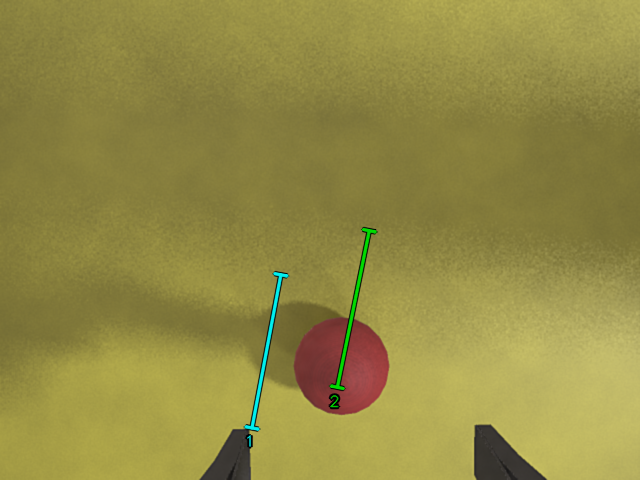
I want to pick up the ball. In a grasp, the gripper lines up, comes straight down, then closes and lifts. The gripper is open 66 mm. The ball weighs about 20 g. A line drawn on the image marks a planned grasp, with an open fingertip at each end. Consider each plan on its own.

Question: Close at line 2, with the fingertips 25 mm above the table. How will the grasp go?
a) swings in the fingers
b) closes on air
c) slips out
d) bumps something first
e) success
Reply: d

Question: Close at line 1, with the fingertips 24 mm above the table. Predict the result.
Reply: The fingers miss it, and close on air.

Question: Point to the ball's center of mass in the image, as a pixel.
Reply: (341, 365)
